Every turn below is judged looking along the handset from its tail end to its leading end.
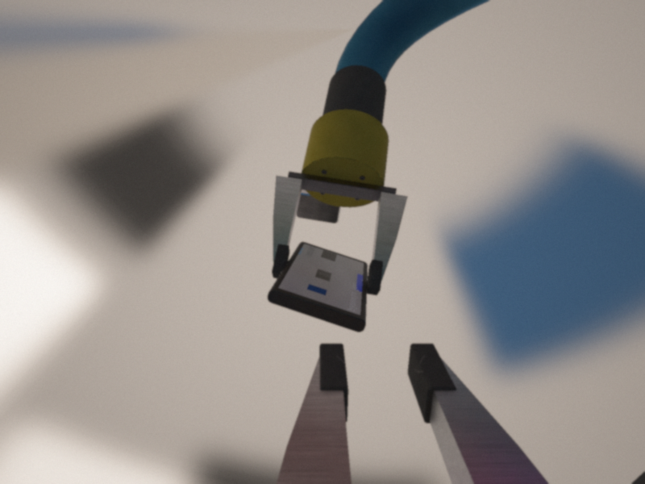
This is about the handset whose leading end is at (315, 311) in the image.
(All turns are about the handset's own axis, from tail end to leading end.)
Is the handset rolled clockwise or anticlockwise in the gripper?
anticlockwise
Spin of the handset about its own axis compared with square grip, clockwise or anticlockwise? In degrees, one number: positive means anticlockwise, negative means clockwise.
8
